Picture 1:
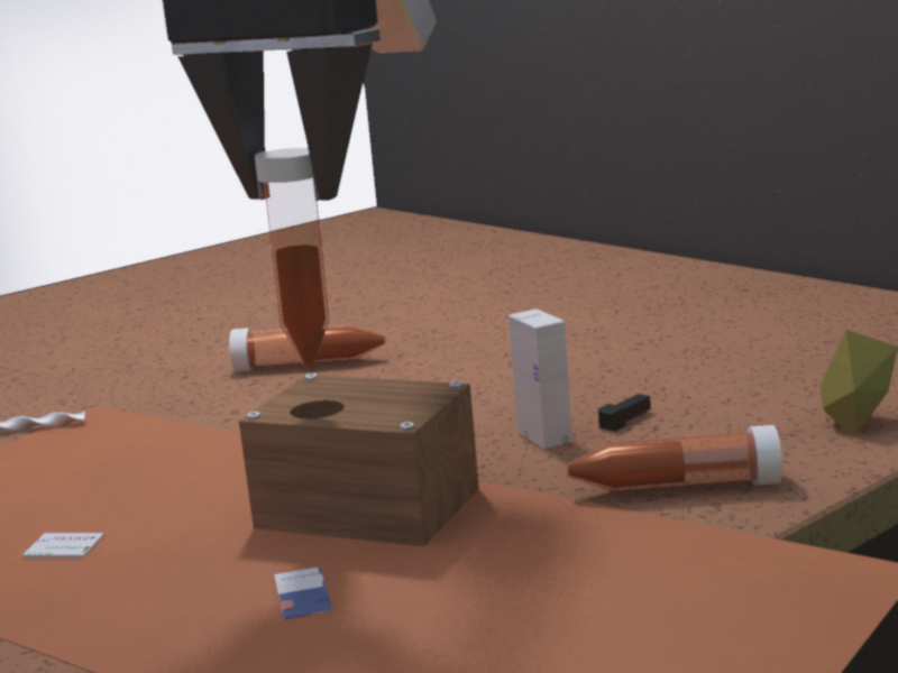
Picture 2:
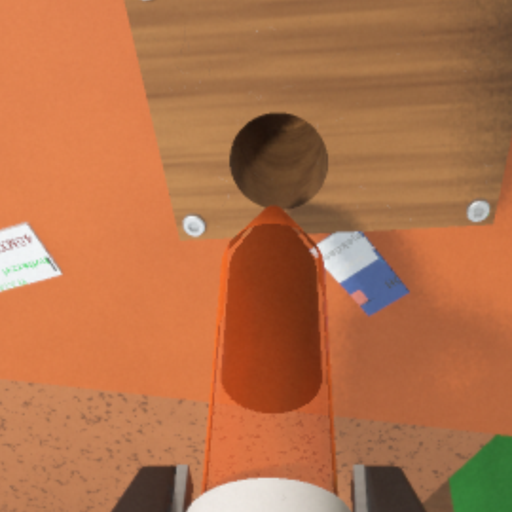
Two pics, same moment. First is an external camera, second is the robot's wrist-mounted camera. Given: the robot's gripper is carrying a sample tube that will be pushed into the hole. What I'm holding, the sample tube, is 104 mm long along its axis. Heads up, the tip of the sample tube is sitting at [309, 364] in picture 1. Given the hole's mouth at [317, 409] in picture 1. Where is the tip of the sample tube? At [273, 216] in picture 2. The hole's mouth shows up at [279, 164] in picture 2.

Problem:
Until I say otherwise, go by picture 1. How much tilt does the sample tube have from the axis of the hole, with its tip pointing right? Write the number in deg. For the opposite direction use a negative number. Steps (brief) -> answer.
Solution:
Tip at [309, 364]
50 mm back along its center line: [298, 264]
If it were straight, that would be at [297, 264]
The difference has a component of 1.2 px right
At about 2.11 px/mm, that's 1.2 / 2.11 = 0.6 mm
Its tail end leans asin(0.6 / 50) = 1° that way, so its tip points left
Final answer: -1

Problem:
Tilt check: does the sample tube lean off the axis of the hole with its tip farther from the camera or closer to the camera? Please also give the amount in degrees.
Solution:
0°

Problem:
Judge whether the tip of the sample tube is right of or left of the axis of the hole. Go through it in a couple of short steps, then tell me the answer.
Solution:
Tip at [309, 364], hole at [317, 409]
Gap along the axis ≈ 23.5 mm
Pushed straight in, it lands at [314, 409]
Its miss has a component of 2.4 px left
Scale that way ≈ 2.05 px/mm
Offset = 2.4 / 2.05 = 1.2 mm
Final answer: left
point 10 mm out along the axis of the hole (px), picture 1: [314, 390]
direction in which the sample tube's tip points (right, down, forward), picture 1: [0.07, 0.95, 0.29]
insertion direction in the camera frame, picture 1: [0.09, 0.95, 0.29]
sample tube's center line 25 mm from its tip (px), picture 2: [272, 279]
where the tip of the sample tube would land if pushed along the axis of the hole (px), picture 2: [275, 166]
